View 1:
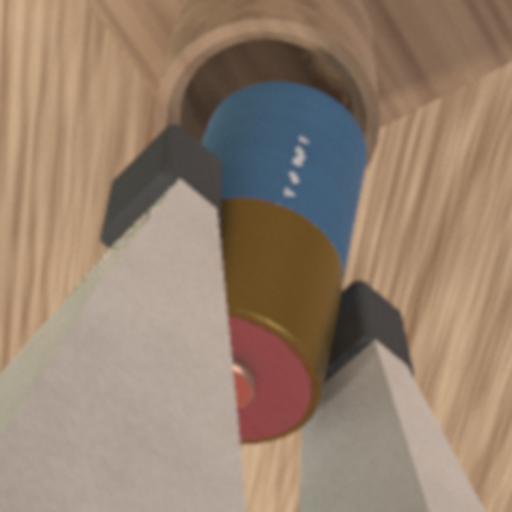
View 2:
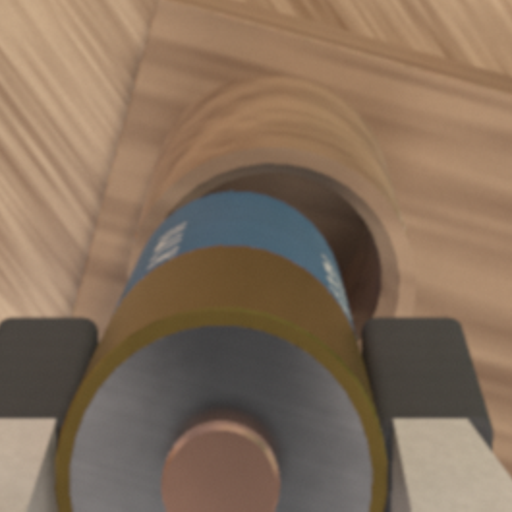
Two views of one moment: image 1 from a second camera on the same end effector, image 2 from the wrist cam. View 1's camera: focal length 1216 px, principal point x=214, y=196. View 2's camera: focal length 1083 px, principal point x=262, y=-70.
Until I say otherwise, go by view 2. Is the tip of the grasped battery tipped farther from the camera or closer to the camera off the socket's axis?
farther
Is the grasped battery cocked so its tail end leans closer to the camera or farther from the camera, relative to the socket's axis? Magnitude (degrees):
closer, 12°
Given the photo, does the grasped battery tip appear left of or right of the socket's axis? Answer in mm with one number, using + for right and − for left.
-4.4
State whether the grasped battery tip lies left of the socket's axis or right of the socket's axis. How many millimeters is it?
left, 4.4 mm
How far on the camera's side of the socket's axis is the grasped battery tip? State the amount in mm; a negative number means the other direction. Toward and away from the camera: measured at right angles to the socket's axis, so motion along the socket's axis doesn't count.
-0.3
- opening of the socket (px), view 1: x=266, y=125
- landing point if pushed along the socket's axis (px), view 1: x=286, y=141
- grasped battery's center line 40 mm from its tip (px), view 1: x=236, y=325
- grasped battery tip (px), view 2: x=236, y=297
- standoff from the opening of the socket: 2.6 mm
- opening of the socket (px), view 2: x=271, y=285
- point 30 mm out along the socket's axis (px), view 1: x=257, y=223
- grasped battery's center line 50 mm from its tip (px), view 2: x=220, y=479
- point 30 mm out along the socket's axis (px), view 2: x=273, y=431
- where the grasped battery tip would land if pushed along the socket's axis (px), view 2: x=237, y=287
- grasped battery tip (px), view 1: x=286, y=148
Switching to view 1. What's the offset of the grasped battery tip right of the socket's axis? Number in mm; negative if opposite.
3.5
